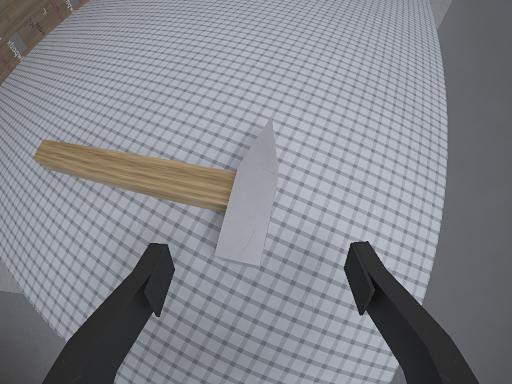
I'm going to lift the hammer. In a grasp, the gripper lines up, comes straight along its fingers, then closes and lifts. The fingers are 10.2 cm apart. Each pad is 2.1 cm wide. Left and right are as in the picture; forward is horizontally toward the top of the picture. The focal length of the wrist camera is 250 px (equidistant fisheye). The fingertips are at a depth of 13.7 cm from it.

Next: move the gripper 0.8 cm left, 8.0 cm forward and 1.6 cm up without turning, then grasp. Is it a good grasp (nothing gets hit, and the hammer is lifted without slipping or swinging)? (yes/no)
no
